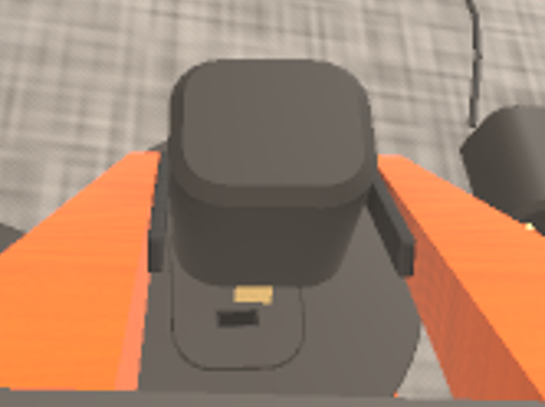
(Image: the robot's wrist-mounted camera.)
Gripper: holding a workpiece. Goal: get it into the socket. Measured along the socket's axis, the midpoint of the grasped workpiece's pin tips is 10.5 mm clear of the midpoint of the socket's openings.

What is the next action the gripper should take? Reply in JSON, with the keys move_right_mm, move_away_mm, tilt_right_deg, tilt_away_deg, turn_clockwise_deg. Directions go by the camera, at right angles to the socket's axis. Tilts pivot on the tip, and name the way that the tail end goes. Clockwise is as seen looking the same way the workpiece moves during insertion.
{"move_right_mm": -2.7, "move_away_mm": -0.4, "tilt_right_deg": 0, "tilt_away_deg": 0, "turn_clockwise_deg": -3}
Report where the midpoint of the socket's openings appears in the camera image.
(234,286)
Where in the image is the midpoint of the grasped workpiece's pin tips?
(251,266)
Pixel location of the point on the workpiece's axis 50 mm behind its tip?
(271,121)
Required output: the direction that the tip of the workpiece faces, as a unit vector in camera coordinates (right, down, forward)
[0.04, 0.57, 0.82]
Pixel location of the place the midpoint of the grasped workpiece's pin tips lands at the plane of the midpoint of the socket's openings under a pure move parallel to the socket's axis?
(248,287)
